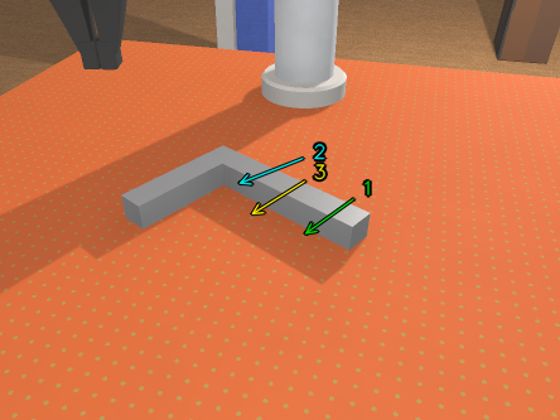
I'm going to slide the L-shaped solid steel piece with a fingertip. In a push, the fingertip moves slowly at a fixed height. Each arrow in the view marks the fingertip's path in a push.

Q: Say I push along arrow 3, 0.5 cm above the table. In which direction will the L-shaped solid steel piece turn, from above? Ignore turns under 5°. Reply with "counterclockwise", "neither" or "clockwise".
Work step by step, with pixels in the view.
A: The push goes from (304, 181) to (252, 213).
In the view, it goes mostly left.
The center of mass is at (242, 191). Projected to the push's height, it's at (242, 197).
The push's line passes below the center of mass.
Pushing left, below the center of mass, turns it clockwise.
Answer: clockwise
